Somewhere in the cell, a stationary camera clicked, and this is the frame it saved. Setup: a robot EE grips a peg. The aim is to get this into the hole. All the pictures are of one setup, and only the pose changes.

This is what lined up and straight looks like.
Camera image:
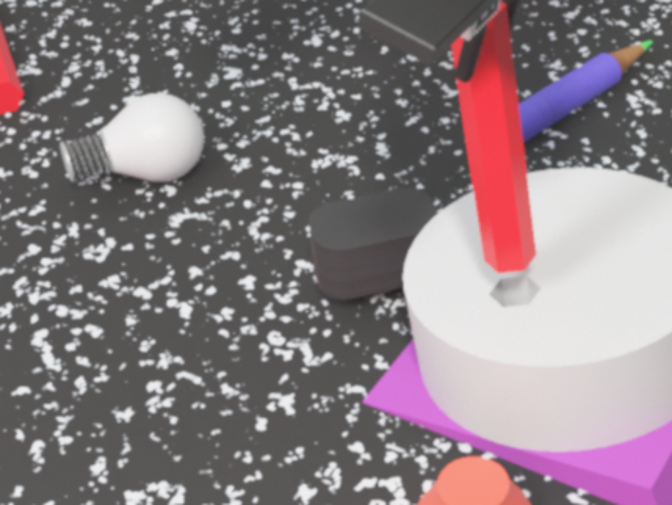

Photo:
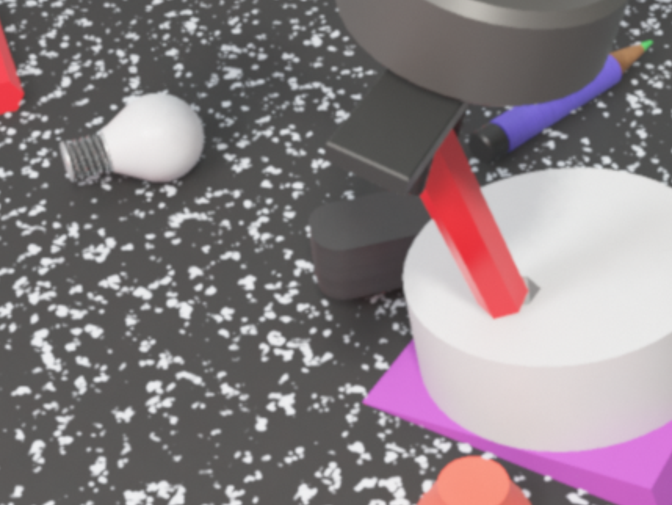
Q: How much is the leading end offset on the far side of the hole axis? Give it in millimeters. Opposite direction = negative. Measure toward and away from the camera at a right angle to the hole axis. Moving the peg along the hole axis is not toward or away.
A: -6
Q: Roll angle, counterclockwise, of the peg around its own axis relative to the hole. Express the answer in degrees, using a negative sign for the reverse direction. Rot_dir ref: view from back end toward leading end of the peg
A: 3
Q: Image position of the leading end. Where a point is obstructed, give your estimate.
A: [503, 297]
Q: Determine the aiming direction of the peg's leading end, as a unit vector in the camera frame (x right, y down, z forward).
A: [0.26, 0.55, 0.79]
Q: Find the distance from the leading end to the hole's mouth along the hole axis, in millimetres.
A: 3

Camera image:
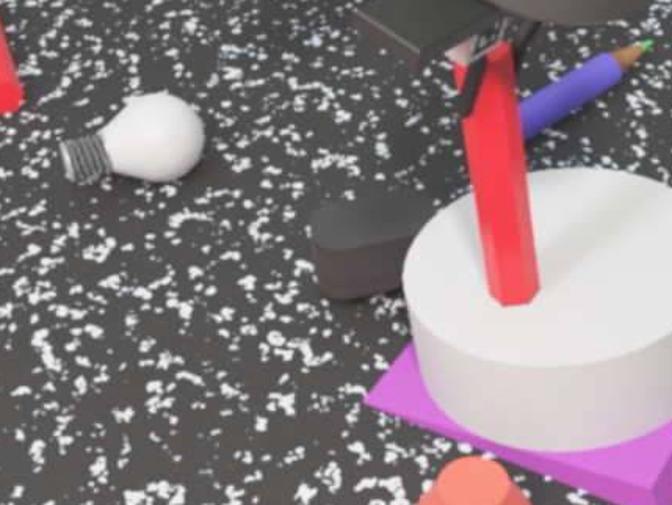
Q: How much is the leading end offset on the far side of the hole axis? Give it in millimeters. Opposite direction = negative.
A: 0
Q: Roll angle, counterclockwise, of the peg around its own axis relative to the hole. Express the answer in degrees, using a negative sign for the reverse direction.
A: 0
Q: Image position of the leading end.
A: [514, 290]
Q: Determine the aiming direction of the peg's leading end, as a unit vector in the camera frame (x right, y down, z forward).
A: [0.11, 0.79, 0.60]
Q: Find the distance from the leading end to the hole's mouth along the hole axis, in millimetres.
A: 1
